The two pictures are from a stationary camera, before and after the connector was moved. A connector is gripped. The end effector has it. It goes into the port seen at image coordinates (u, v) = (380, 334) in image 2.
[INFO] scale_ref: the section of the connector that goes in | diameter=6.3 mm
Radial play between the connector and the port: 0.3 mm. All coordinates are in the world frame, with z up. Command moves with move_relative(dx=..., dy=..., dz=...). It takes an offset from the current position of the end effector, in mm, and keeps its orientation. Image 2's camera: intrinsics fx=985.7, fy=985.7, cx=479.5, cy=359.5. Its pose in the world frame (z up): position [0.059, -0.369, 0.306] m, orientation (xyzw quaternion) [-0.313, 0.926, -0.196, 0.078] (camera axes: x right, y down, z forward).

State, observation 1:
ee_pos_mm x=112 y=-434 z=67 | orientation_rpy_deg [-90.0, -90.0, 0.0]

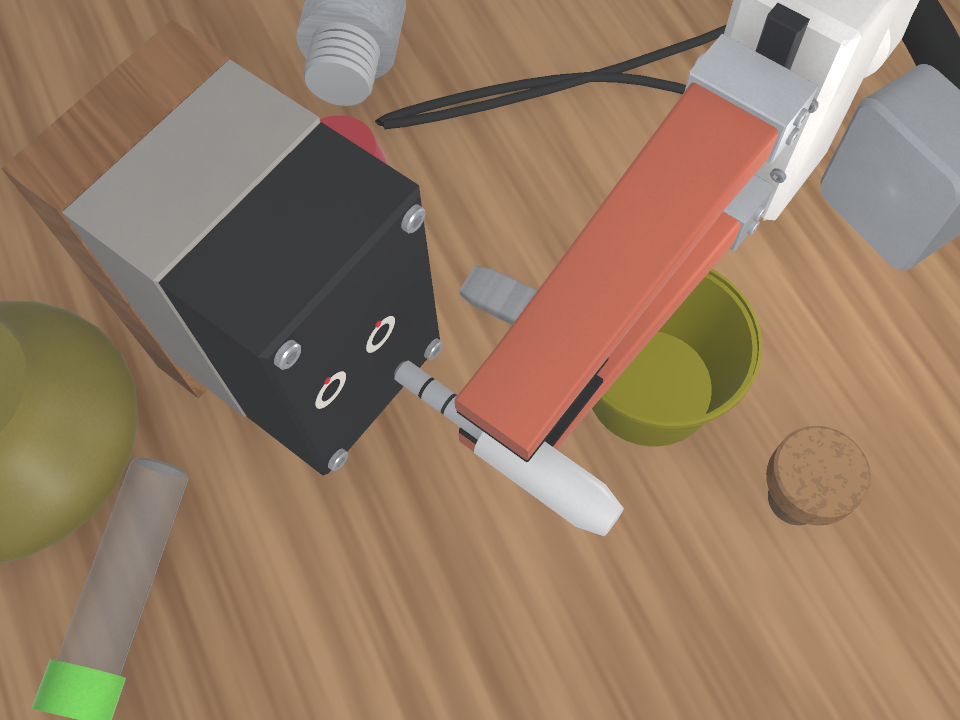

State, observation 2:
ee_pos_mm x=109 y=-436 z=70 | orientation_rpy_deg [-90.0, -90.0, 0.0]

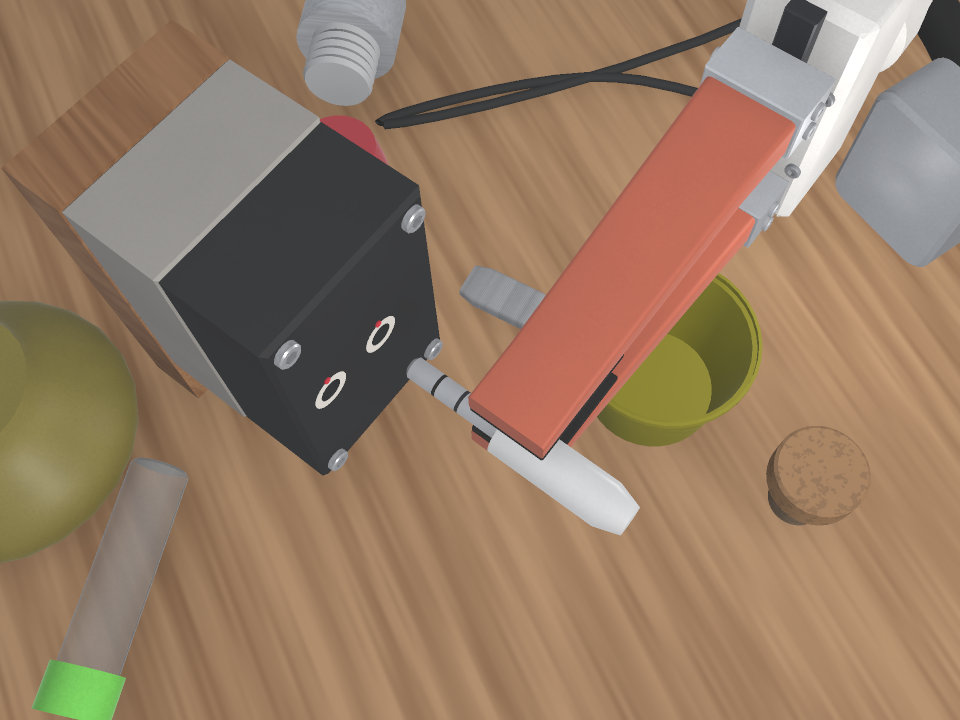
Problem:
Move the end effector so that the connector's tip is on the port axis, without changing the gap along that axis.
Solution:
move_relative(dx=0, dy=-1, dz=4)
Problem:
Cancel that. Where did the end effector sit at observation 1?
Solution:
x=112 y=-434 z=67
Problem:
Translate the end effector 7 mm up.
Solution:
move_relative(dx=0, dy=0, dz=7)
